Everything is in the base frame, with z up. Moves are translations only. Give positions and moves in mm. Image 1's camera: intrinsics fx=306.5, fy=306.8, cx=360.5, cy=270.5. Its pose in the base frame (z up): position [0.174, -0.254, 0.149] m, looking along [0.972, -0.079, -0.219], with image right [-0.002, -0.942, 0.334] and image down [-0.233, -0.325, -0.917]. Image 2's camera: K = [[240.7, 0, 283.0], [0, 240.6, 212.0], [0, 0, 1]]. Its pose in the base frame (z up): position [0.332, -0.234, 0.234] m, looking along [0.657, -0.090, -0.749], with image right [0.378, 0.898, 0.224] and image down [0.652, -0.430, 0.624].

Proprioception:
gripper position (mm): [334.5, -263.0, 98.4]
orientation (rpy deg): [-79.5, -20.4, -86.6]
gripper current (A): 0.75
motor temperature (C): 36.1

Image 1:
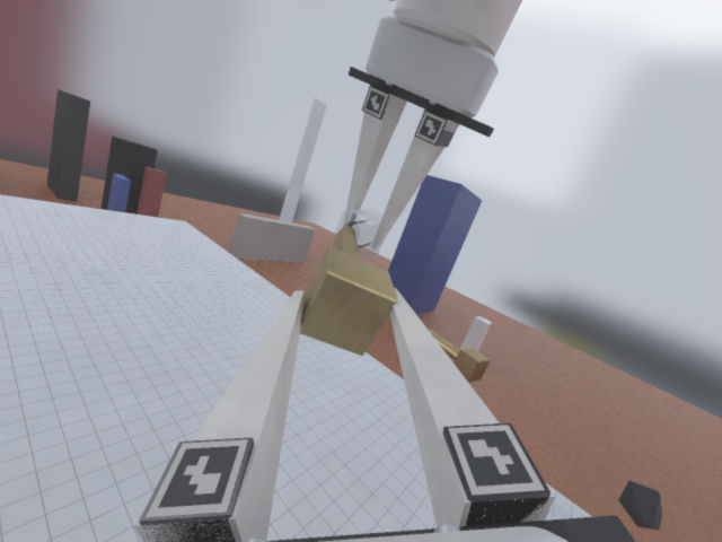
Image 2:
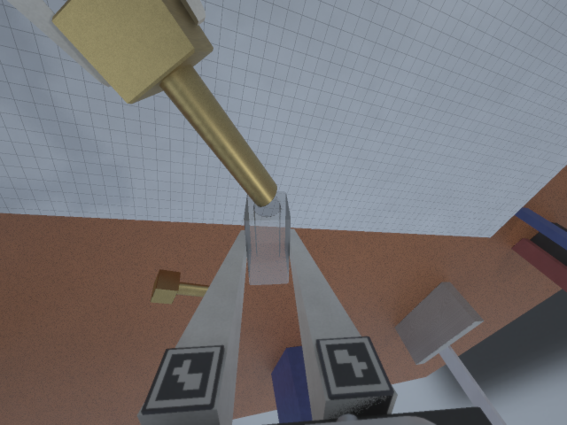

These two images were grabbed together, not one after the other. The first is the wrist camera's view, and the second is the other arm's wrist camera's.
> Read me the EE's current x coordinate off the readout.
334.5
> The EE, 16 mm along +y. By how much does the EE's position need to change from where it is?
[0.0, 16.0, 0.0]
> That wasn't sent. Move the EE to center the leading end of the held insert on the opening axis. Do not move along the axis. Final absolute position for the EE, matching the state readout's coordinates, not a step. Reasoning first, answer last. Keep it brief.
Now at [334.5, -263.0, 98.4]
Move by [-0.5, -0.1, 2.6]
x: 334.5 - 0.5 = 334.0
y: -263.0 - 0.1 = -263.1
z: 98.4 + 2.6 = 101.0
=> [334.0, -263.1, 101.0]
